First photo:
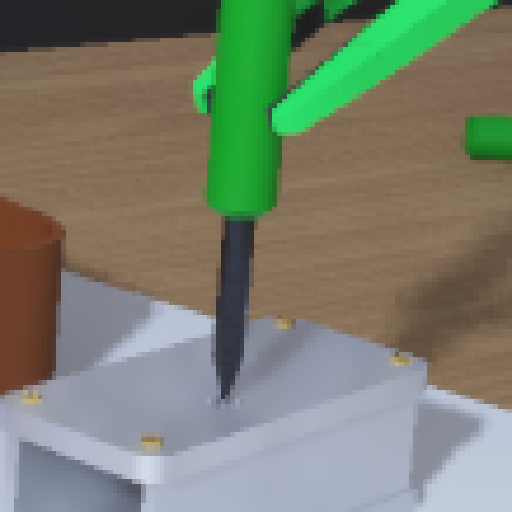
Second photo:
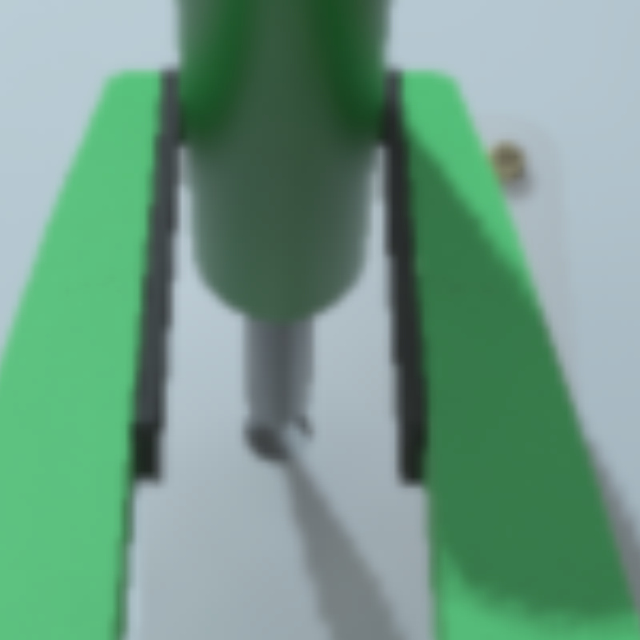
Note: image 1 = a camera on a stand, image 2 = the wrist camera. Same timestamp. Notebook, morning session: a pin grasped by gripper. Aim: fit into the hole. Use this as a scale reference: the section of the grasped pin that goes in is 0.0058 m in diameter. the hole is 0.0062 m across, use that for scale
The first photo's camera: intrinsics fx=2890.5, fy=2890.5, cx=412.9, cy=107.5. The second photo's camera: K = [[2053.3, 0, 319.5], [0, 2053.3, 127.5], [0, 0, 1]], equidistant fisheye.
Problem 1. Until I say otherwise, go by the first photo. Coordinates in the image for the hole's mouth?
(224, 401)
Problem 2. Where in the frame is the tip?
(224, 401)
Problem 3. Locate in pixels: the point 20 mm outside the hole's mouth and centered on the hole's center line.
(233, 296)
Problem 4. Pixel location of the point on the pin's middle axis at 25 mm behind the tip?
(235, 269)
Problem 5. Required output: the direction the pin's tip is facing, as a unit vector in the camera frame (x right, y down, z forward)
[-0.09, 0.97, 0.22]
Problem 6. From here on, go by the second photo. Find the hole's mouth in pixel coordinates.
(278, 431)
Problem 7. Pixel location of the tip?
(277, 430)
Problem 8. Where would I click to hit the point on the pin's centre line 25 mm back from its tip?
(278, 314)
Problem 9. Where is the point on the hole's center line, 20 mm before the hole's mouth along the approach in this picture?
(278, 341)
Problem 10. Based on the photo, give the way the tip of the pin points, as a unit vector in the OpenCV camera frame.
[-0.02, 0.50, 0.87]
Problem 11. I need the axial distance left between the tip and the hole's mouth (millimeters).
0.2 mm
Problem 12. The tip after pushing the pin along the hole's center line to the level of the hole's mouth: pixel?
(277, 430)
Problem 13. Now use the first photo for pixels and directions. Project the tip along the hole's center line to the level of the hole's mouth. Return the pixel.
(224, 401)
